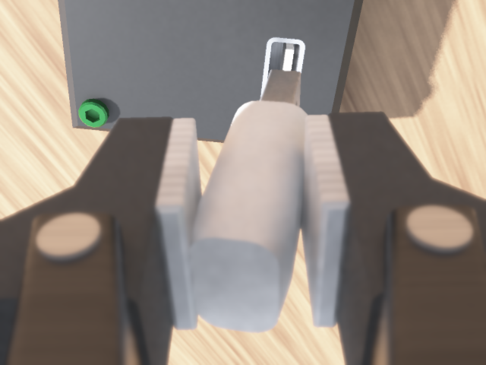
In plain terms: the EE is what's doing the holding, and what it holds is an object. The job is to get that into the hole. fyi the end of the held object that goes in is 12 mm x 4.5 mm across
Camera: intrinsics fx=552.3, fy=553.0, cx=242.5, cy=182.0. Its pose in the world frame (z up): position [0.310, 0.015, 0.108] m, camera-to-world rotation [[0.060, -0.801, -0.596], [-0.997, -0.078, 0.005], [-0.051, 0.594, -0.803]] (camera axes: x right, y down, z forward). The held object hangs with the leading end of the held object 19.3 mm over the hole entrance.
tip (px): [285, 105]
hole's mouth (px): [281, 75]
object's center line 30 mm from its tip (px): [248, 239]
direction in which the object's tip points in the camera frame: [0.20, -0.60, 0.78]
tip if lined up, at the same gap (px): [282, 129]
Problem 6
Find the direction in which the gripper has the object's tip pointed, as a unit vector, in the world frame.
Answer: [0.03, -0.14, -0.99]
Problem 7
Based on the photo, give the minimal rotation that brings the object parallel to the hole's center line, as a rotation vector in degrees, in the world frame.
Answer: [8, 2, 0]
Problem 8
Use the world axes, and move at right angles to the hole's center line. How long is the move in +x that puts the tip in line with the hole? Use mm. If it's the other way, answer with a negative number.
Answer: -4.2
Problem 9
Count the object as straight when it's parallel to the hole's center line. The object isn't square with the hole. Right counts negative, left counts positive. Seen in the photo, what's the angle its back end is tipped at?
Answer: 8°
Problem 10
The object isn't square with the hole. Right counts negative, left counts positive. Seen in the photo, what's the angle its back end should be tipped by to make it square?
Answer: -8°
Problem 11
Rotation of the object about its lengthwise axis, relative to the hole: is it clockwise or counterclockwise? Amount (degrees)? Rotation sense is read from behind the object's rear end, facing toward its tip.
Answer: counterclockwise, 6°
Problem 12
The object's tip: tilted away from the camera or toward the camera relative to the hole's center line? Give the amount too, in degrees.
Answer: toward, 1°
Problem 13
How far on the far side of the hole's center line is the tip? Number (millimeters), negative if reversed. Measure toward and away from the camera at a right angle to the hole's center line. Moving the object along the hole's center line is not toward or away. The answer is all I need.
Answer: -4.2
